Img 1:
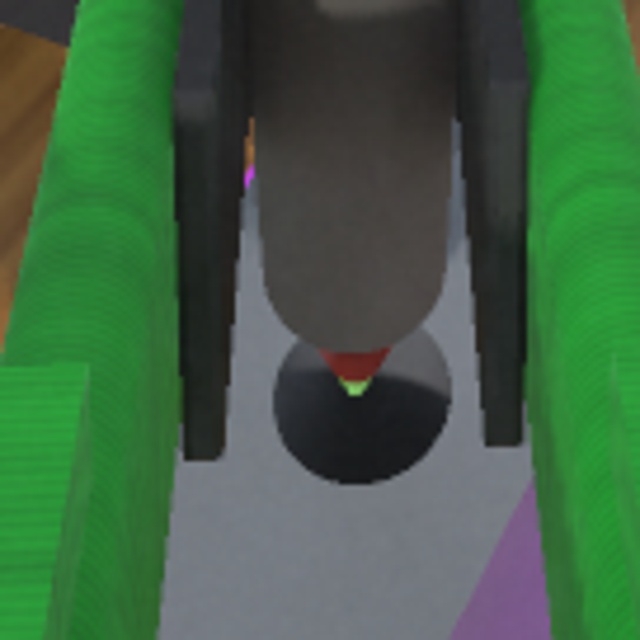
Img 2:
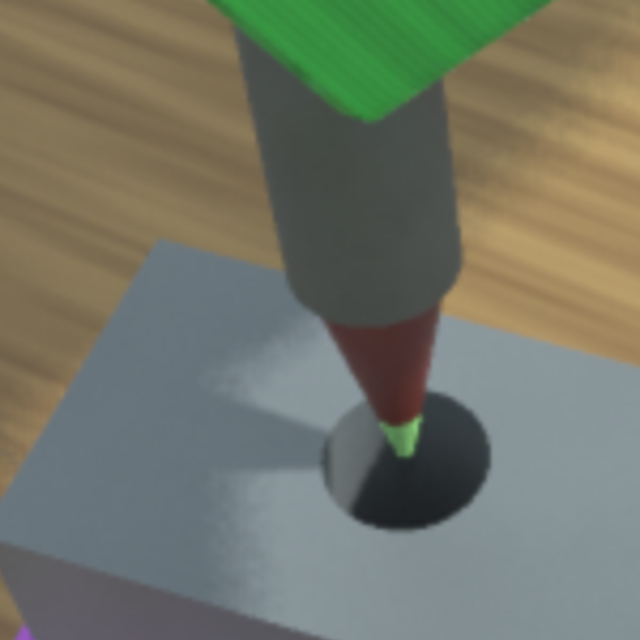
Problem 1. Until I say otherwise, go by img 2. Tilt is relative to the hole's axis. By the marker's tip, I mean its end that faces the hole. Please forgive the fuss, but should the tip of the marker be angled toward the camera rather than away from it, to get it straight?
No
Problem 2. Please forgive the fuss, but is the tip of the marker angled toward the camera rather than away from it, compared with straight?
Yes
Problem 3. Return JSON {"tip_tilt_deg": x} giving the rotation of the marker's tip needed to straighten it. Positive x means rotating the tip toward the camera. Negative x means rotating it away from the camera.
{"tip_tilt_deg": -5}
